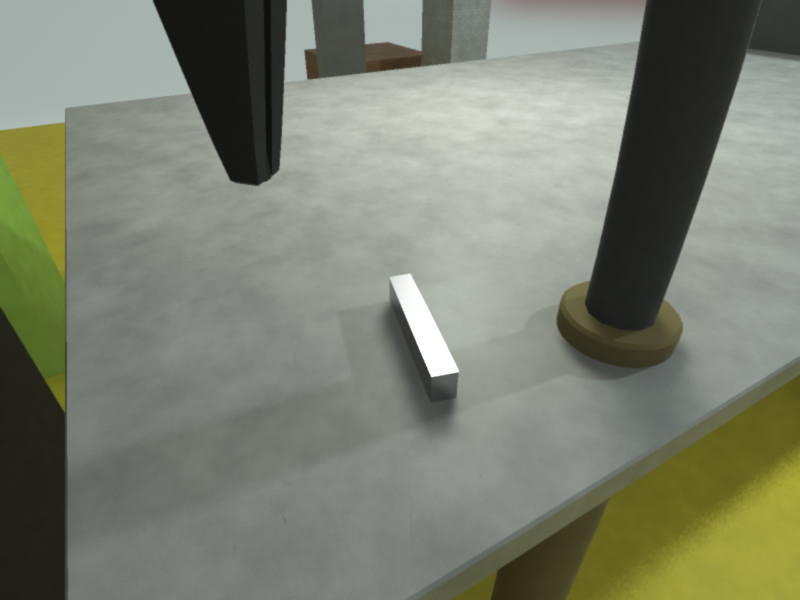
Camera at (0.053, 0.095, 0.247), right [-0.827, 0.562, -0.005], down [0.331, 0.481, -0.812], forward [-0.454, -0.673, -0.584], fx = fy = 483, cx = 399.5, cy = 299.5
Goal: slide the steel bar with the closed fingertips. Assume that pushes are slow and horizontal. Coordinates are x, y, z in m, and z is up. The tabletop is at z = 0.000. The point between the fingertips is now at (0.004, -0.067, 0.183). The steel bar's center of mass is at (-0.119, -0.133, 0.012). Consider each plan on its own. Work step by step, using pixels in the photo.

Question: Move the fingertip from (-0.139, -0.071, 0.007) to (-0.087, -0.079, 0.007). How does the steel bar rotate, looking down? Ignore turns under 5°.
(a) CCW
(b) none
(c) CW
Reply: Center of mass: (419, 330)
Path: (494, 372) to (429, 397)
Looking along the push, its line passes 0.059 m left of the center of mass.
Pushing on the left turns it clockwise.
Answer: c

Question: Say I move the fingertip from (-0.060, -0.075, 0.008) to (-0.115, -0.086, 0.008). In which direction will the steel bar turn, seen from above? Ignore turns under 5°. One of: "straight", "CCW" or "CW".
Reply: Center of mass: (419, 330)
Path: (398, 417) to (454, 373)
Looking along the push, its line passes 0.046 m right of the center of mass.
Pushing on the right turns it counterclockwise.
Answer: CCW

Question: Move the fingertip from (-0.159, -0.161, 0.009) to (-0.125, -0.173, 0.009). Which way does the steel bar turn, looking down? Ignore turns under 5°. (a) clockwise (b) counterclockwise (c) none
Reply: Center of mass: (419, 330)
Path: (439, 299) to (397, 306)
Looking along the push, its line passes 0.040 m right of the center of mass.
Pushing on the right turns it counterclockwise.
Answer: b
